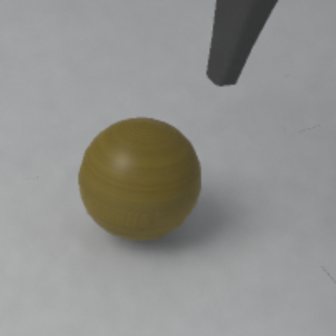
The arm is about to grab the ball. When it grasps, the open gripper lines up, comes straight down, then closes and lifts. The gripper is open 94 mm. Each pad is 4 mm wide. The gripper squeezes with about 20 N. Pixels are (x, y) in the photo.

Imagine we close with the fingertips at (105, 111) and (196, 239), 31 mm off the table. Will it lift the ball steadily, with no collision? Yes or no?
Yes
